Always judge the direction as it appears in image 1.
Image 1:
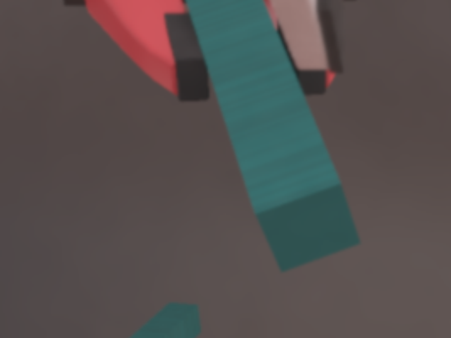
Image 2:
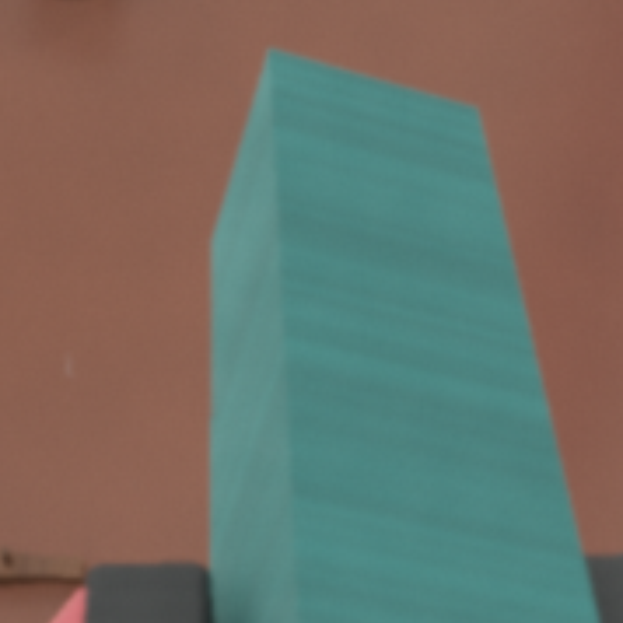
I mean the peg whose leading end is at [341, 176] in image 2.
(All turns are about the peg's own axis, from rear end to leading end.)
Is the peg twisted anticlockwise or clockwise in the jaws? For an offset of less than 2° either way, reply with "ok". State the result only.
Anticlockwise

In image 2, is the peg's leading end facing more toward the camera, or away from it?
Away
